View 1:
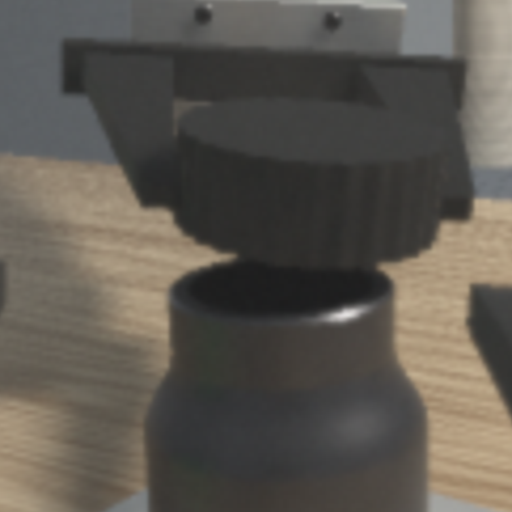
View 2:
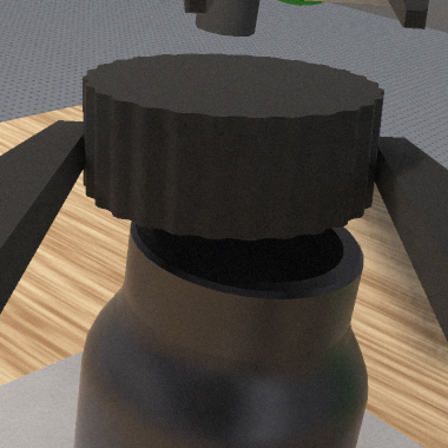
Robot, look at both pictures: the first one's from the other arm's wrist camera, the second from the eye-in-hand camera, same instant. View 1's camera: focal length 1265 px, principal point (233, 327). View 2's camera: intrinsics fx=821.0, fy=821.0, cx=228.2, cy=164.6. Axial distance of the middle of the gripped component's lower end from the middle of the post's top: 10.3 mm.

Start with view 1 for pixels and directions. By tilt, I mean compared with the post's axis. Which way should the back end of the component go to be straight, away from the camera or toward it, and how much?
Away from the camera, 3 degrees.
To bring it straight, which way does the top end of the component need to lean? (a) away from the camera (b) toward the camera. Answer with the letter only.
a
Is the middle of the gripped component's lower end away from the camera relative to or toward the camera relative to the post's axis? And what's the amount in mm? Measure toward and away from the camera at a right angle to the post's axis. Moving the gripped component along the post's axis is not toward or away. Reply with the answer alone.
away, 4 mm
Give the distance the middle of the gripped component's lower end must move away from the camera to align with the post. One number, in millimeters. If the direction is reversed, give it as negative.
-4
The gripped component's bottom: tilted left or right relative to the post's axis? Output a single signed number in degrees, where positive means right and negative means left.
-6
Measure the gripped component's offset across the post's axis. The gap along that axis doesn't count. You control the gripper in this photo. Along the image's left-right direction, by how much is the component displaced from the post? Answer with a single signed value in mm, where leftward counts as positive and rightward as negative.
-5 mm
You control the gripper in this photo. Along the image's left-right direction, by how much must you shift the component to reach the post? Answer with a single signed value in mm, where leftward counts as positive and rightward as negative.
+5 mm
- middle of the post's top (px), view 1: (280, 284)
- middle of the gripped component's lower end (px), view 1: (304, 224)
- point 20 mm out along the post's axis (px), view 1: (277, 178)
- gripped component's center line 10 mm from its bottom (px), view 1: (308, 172)
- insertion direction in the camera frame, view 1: [0.04, 0.94, 0.33]
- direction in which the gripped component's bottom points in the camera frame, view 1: [-0.06, 0.92, 0.38]
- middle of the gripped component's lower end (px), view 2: (228, 184)
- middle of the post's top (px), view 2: (248, 232)
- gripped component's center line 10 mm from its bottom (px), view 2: (231, 128)
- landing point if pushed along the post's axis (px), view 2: (220, 237)
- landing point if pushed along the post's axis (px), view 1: (306, 277)
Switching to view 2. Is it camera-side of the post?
Yes.
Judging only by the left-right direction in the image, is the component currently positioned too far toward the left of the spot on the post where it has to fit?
Yes
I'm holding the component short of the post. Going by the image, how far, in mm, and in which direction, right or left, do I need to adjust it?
5 mm, right
